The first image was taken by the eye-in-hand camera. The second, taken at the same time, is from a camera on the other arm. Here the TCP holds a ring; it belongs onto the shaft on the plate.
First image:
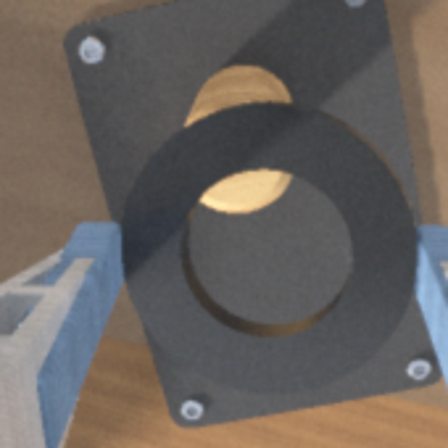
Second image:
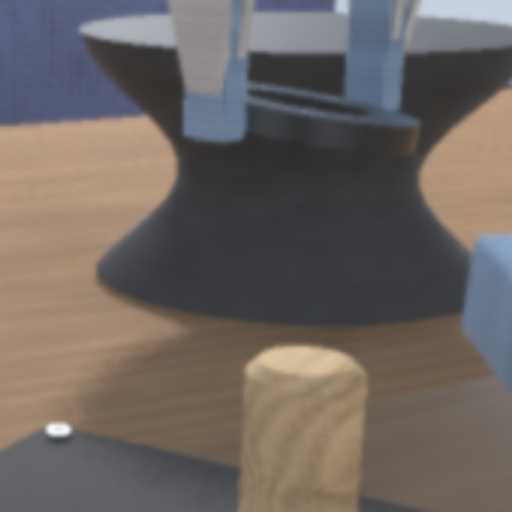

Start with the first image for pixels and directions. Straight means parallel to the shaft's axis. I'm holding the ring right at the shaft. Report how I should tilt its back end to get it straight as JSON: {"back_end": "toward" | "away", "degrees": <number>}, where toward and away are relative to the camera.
{"back_end": "away", "degrees": 5}

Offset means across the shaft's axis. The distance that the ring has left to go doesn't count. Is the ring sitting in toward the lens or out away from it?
in

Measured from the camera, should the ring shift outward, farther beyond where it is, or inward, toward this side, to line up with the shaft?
Outward

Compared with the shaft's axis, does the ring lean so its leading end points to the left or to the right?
Right

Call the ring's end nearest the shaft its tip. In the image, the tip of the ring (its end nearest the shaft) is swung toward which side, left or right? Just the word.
right
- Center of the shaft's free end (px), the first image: [235, 159]
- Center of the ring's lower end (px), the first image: [270, 245]
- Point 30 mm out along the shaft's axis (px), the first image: [224, 225]
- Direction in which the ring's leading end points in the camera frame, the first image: [0.11, -0.30, 0.95]
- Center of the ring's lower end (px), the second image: [298, 130]
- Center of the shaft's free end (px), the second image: [306, 360]
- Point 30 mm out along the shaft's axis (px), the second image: [317, 173]
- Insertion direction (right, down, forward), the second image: [0.00, 0.96, 0.29]
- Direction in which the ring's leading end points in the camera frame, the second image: [-0.15, 0.95, 0.28]
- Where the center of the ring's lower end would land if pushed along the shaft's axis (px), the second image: [284, 368]
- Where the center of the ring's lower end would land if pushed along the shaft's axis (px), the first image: [272, 159]

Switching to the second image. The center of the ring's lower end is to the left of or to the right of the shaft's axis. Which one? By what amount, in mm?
3 mm left

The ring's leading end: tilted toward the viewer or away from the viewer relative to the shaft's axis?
Toward
